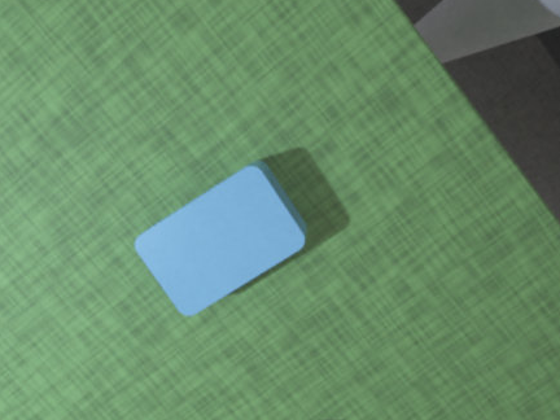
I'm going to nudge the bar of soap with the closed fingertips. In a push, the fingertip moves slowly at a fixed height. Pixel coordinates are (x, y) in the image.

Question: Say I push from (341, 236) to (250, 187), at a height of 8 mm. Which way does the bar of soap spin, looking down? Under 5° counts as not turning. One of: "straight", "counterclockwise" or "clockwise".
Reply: counterclockwise
